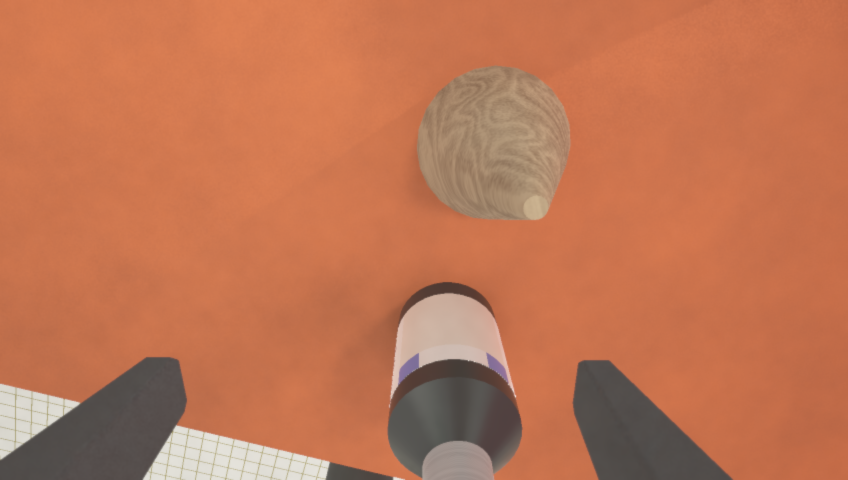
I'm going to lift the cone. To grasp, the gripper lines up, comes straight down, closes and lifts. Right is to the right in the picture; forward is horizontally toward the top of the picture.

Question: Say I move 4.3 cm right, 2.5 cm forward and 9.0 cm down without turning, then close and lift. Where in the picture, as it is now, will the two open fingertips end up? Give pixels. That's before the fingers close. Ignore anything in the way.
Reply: (399, 173) and (629, 174)

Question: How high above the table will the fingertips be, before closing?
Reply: 8.4 cm

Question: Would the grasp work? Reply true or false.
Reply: true
